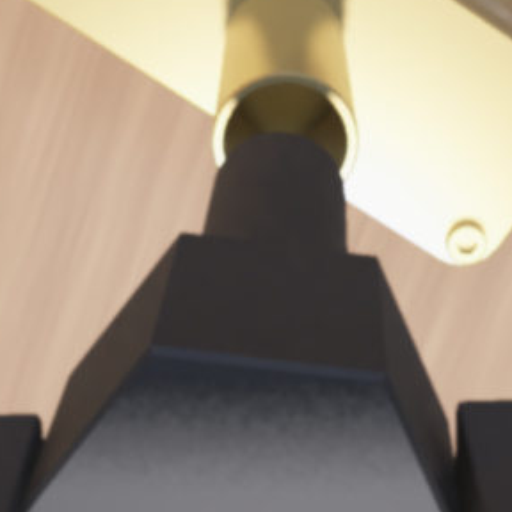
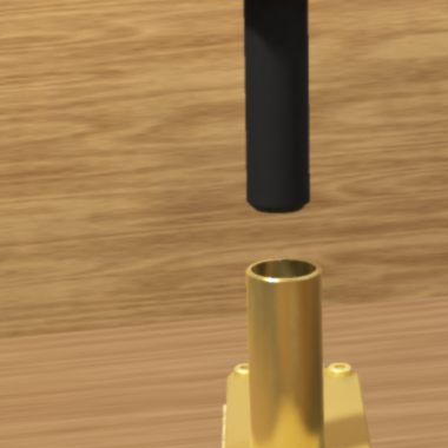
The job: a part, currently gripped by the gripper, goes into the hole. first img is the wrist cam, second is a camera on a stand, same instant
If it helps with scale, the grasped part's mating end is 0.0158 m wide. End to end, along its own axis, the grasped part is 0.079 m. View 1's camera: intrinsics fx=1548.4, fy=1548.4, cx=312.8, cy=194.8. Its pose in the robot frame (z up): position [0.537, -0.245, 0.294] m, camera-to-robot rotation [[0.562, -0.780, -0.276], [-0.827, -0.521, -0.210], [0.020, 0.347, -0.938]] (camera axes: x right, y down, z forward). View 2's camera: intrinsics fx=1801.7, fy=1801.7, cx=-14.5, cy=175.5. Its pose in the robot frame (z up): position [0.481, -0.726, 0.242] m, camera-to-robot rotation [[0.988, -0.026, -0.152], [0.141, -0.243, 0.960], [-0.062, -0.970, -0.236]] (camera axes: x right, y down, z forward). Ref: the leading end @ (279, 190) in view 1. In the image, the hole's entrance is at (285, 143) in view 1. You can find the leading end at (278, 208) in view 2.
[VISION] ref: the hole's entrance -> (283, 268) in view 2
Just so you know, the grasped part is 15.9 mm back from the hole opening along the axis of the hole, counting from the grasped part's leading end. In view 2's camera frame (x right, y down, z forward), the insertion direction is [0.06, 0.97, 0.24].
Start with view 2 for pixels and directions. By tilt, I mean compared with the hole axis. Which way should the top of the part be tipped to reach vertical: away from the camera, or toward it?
toward

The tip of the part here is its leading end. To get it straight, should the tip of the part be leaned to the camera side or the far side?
Lean it 3° to the far side.

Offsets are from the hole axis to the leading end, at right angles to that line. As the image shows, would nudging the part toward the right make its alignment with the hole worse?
No

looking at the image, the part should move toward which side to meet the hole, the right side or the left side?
the right side
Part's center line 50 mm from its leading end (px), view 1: (262, 367)
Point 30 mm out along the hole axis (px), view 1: (286, 229)
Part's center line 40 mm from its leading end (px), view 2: (276, 51)
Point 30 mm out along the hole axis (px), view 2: (280, 154)
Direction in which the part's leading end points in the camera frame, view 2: [0.04, 0.98, 0.20]
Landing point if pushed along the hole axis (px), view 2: (279, 268)
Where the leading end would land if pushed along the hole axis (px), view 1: (279, 148)
